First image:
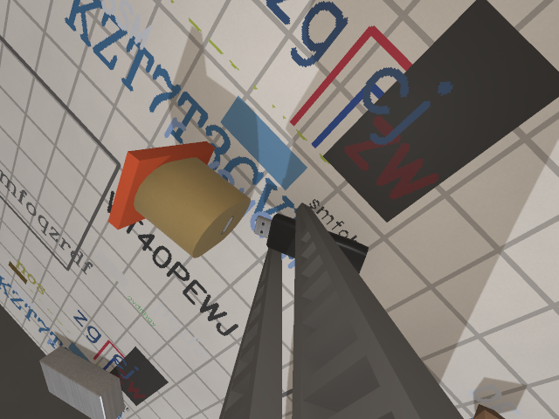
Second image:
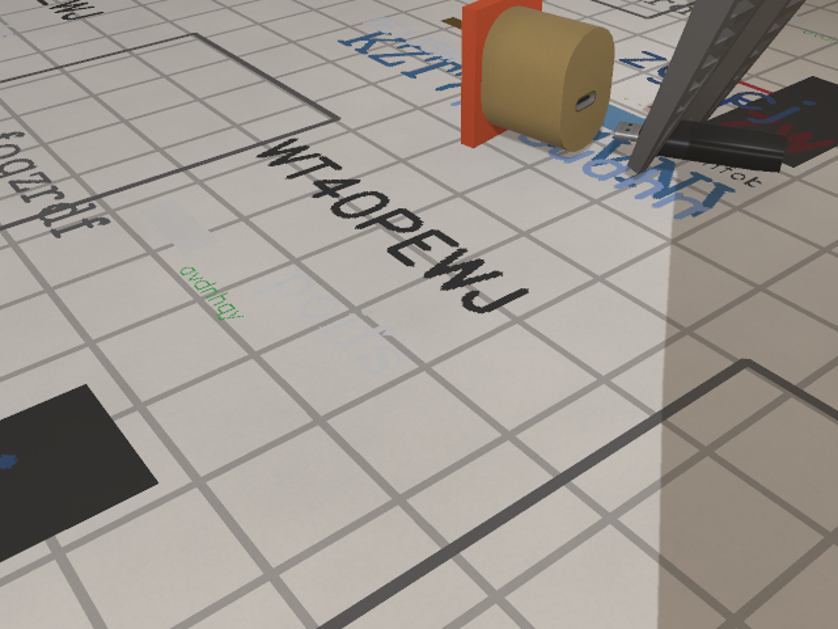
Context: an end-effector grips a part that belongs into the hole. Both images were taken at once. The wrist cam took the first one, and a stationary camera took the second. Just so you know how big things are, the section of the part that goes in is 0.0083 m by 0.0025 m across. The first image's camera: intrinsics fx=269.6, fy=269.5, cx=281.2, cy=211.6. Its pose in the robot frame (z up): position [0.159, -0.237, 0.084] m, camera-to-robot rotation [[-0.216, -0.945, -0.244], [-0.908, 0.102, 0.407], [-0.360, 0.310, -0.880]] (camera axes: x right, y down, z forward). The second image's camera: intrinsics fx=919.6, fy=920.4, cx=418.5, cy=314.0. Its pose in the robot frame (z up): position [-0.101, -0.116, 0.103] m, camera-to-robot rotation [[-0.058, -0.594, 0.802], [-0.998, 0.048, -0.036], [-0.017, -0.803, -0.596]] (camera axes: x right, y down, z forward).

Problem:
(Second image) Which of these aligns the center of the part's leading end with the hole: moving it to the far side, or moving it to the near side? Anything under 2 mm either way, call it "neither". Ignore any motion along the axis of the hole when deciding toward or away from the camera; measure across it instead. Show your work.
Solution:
The second image: tip at (616, 129), hole at (585, 101)
The first image: tip at (256, 224), hole at (227, 225)
Let g be the gap along the axis, d the offset away from the second image's camera, and s the offset downward in the second image
s ≈ 4.7 mm
In the second image it looks 10.6 mm out along the axis: 0.87 g + 0.48 d = 10.6
In the first image it looks -7.7 mm across the axis (down is positive): -0.99 d - 0.17 s = -7.7
Solving: g = 8.3 mm, d = 7.0 mm
So: near side

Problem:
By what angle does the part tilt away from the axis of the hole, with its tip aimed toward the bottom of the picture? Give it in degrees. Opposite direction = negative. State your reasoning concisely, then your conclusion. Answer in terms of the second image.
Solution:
Tip at (616, 129)
30 mm back along its center line: (729, 146)
If it were straight, that would be at (716, 162)
The difference has a component of 19.5 px toward the top of the picture
At about 3.97 px/mm, that's 19.5 / 3.97 = 4.9 mm
Its rear end leans asin(4.9 / 30) = 9° that way, so its tip points toward the bottom of the picture
So: 9

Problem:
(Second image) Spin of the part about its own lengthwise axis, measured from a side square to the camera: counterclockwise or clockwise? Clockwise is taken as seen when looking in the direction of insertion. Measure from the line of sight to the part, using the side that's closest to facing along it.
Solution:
counterclockwise

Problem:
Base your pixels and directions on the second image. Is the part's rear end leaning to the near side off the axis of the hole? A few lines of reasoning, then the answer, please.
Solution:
If it were straight, the part would be seen about 63° from end-on
It's seen about 81° from end-on
Its rear end leans 81 - 63 = 18° to the far side, so its tip points to the near side
So: no

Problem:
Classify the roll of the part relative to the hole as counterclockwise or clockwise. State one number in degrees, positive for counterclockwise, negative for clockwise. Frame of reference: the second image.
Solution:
-1

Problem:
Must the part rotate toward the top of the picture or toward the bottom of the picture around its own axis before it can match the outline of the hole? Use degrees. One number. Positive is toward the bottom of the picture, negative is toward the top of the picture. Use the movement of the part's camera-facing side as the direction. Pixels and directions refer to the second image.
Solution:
1

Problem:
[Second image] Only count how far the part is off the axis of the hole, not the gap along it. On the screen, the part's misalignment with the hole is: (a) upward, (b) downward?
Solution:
(b) downward

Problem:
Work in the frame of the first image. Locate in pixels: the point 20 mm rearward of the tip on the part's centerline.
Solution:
(301, 241)

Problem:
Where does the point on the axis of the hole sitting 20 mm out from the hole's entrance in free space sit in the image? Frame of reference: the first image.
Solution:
(266, 256)

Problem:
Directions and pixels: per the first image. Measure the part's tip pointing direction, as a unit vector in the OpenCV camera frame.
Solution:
[-0.91, -0.32, 0.27]

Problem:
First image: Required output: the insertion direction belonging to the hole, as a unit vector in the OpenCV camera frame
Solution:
[-0.79, -0.60, 0.11]

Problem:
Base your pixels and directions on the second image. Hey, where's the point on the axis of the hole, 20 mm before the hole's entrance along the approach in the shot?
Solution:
(649, 121)

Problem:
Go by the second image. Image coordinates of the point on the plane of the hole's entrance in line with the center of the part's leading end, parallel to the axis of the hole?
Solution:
(591, 121)

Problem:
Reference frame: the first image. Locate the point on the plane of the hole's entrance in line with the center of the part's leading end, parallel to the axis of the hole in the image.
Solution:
(240, 212)

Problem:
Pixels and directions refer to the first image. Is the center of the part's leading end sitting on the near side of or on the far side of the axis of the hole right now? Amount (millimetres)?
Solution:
far side, 3.8 mm
